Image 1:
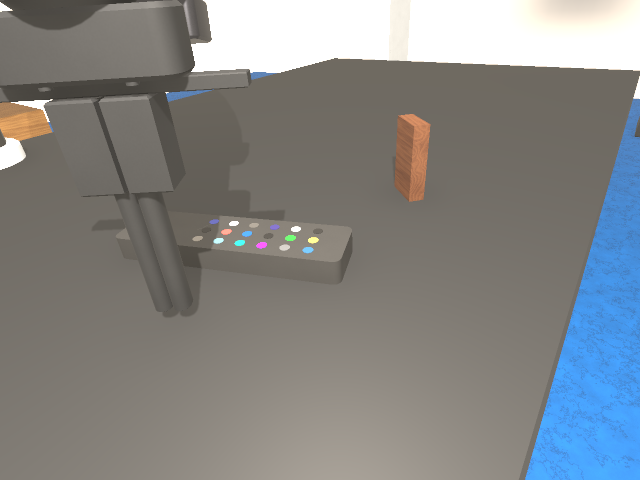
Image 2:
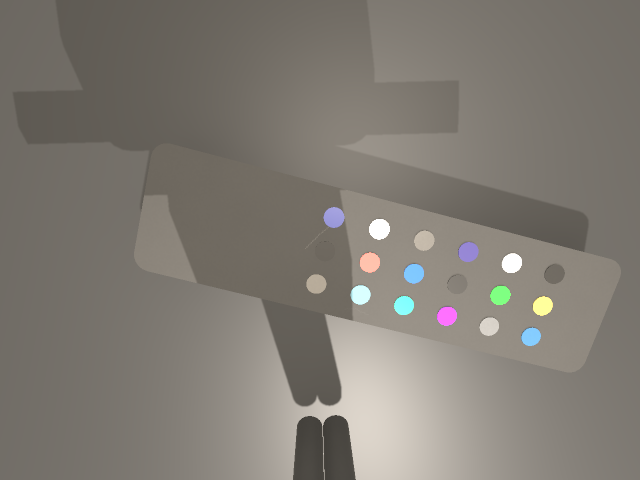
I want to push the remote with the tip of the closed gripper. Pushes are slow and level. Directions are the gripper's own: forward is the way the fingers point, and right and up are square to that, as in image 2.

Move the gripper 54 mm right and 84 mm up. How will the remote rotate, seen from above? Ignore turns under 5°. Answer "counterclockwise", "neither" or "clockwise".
counterclockwise

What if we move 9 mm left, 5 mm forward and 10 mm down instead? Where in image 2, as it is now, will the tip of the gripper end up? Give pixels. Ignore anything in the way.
[302, 443]
